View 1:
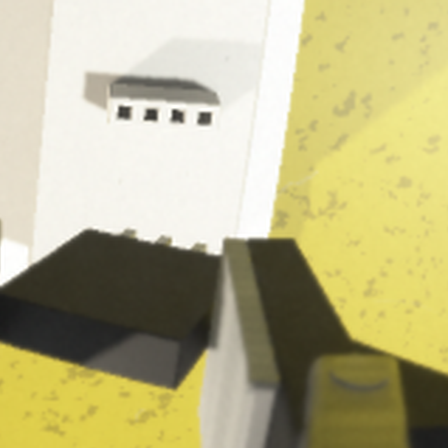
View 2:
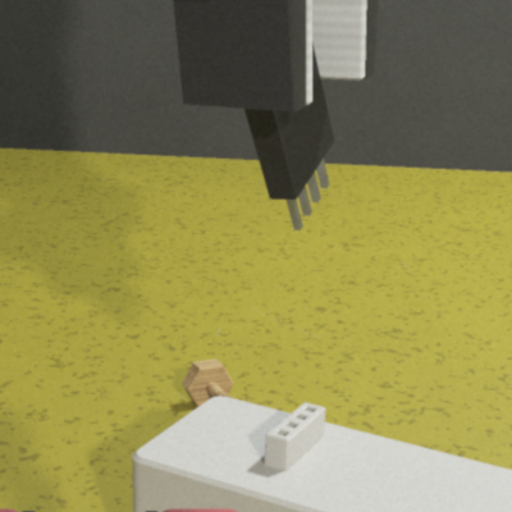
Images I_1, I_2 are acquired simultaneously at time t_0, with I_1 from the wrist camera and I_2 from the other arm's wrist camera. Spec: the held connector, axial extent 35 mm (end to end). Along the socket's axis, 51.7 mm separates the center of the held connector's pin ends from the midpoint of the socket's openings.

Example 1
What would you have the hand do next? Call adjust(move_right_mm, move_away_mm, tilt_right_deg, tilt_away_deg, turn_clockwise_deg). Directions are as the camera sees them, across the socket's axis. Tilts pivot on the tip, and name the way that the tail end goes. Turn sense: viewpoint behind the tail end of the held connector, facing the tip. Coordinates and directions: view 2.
adjust(-0.5, 1.3, 15, 19, 1)
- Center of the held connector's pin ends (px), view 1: [183, 244]
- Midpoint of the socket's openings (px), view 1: [164, 115]
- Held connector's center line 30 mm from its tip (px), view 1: [100, 323]
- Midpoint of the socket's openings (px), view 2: [296, 420]
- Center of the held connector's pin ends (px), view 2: [312, 206]
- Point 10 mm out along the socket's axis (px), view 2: [298, 381]
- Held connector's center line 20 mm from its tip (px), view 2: [291, 123]
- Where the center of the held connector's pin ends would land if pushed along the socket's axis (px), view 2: [298, 422]
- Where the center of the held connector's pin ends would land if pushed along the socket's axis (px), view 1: [159, 120]
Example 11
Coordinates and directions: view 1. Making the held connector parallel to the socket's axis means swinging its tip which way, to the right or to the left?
Left
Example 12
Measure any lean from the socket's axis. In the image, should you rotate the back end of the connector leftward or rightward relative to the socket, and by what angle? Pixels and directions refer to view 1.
Rightward, 20°
